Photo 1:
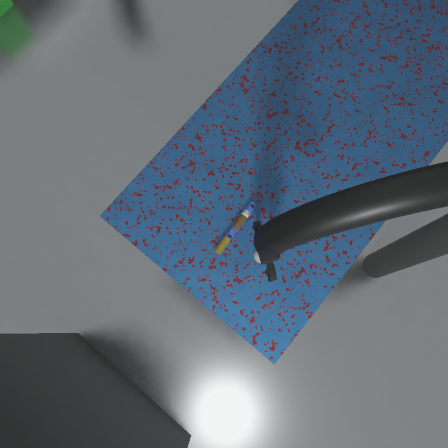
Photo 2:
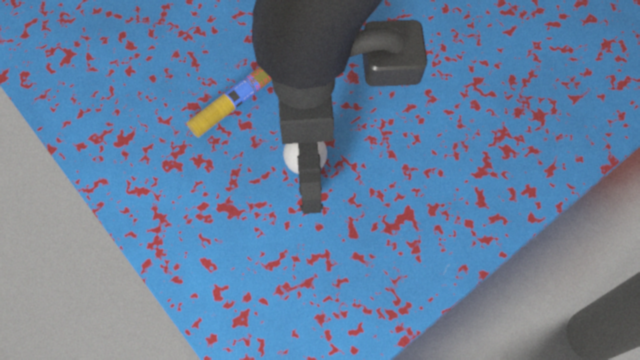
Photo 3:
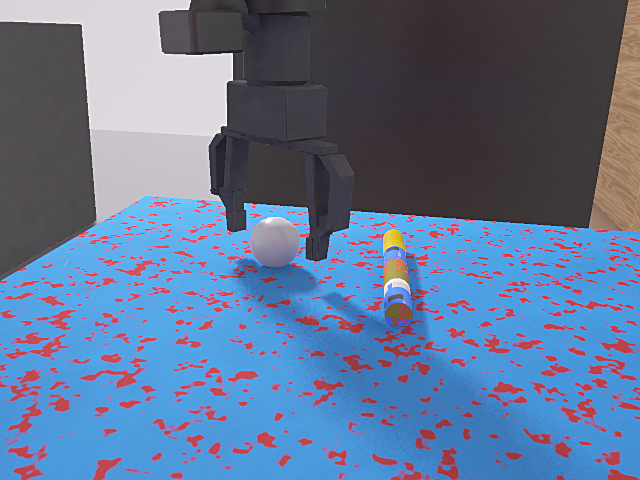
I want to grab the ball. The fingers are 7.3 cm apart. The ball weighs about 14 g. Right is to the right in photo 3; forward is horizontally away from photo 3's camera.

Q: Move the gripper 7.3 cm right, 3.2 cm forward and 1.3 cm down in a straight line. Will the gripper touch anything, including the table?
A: Yes.
